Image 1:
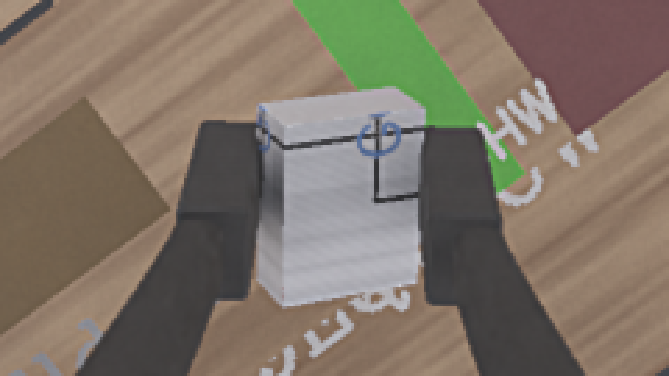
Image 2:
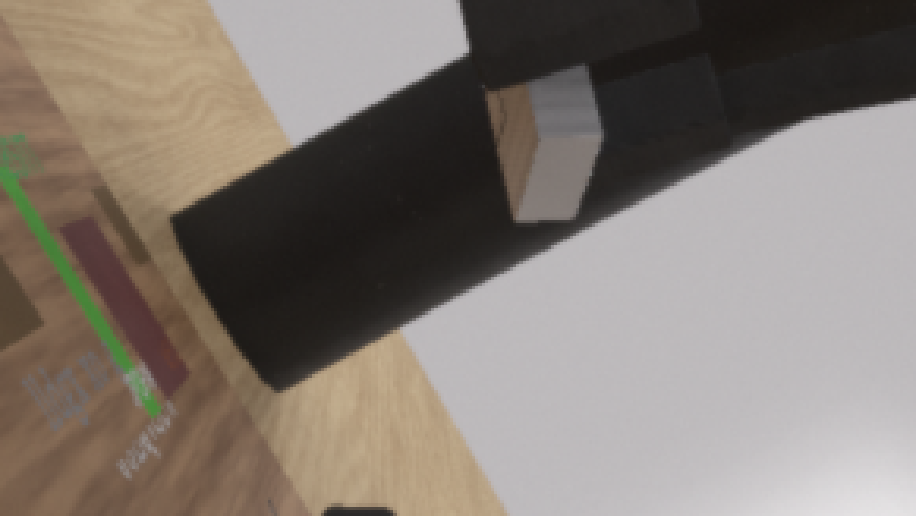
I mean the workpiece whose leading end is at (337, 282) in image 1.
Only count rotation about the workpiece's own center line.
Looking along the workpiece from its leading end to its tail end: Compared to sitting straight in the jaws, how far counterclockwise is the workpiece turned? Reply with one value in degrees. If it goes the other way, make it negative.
-25.2
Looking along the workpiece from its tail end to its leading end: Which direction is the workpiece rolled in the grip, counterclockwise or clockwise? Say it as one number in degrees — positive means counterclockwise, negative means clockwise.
25.2
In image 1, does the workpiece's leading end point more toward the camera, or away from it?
away
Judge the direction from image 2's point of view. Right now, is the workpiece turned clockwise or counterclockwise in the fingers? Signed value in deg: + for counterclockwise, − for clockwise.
-25.2
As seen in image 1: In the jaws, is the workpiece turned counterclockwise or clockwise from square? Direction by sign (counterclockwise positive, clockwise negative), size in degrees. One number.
25.2
